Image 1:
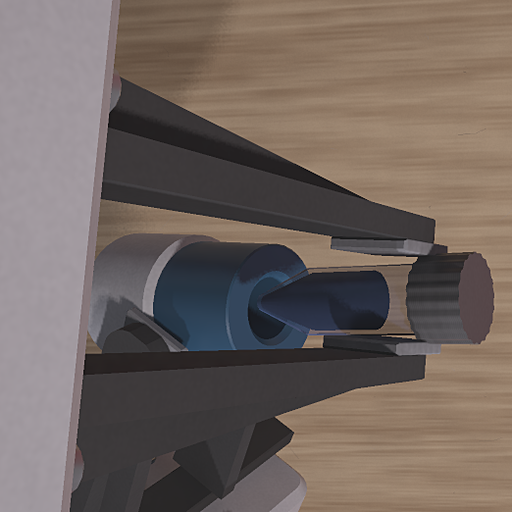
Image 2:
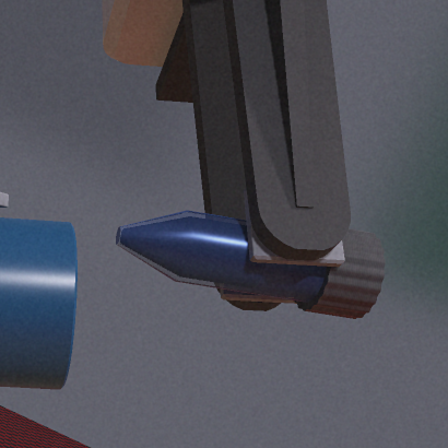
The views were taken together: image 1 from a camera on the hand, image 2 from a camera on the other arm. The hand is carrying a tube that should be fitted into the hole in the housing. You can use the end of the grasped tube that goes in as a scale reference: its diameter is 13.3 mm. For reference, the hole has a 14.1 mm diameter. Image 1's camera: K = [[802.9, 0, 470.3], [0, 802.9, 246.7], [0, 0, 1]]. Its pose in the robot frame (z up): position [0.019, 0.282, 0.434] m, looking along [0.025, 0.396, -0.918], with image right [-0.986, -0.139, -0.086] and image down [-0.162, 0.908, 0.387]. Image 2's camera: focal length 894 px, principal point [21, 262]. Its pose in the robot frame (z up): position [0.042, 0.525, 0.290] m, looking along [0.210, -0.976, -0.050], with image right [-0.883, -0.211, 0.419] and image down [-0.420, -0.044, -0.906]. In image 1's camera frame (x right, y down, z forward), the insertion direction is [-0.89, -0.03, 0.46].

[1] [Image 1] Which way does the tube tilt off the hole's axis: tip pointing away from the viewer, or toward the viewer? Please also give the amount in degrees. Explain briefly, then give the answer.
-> If it were straight, the tube would be seen about 48° from end-on
It's seen about 52° from end-on
Its tail end leans 52 - 48 = 4° away from the viewer, so its tip points toward the viewer
=> 4° toward
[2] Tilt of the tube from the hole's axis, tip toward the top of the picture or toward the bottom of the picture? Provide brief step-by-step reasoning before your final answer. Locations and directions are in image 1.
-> Tip at [262, 302]
30 mm back along its center line: [392, 299]
If it were straight, that would be at [386, 312]
The difference has a component of 13.1 px toward the top of the picture
At about 5.38 px/mm, that's 13.1 / 5.38 = 2.4 mm
Its tail end leans asin(2.4 / 30) = 5° that way, so its tip points toward the bottom of the picture
=> Down
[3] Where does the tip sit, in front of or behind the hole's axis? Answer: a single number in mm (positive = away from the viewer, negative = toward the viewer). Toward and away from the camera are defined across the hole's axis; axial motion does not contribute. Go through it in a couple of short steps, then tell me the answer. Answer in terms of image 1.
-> Image 1: tip at [262, 302], hole at [274, 308]
Image 2: tip at [118, 235], hole at [65, 305]
Let g be the gap along the axis, d the offset away from image 1's camera, and s the offset downward in image 1
s ≈ -1.0 mm
In image 1 it looks -2.5 mm out along the axis: 0.76 g + 0.65 d = -2.5
In image 2 it looks -13.3 mm across the axis (down is positive): 0.92 d - 0.4 s = -13.3
Solving: g = 9.4 mm, d = -14.9 mm
=> -14.9
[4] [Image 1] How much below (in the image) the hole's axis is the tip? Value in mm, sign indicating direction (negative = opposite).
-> -1.0
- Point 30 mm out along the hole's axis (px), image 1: [386, 317]
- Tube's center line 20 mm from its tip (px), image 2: [222, 252]
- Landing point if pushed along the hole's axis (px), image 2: [65, 232]
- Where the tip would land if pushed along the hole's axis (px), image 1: [226, 299]
